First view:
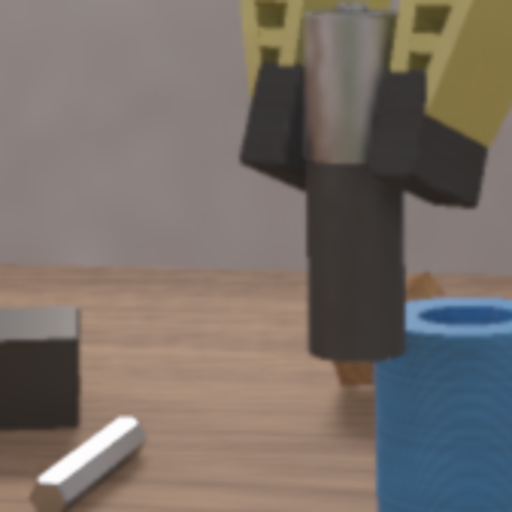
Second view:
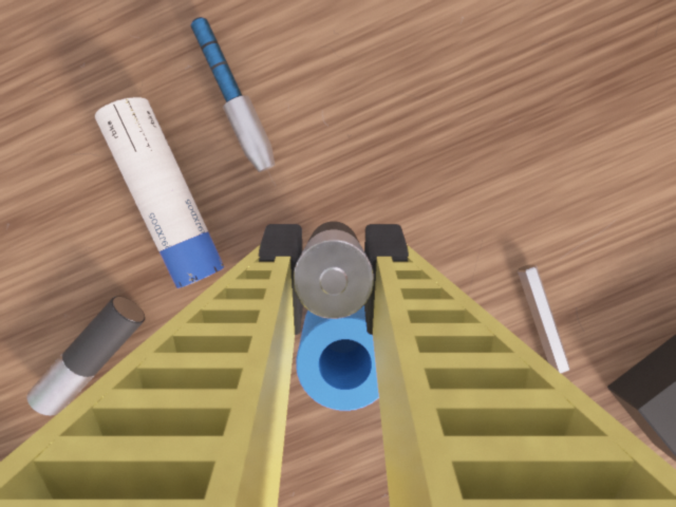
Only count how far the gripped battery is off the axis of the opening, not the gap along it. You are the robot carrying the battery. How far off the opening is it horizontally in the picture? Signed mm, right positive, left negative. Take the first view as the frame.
-17.0 mm

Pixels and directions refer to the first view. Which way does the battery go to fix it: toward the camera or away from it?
Away from the camera, 32.9 mm.

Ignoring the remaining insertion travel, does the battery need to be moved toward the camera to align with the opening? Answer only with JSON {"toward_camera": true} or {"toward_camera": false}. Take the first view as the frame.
{"toward_camera": false}

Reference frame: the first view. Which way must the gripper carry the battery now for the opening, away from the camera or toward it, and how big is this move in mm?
Away from the camera, 32.9 mm.
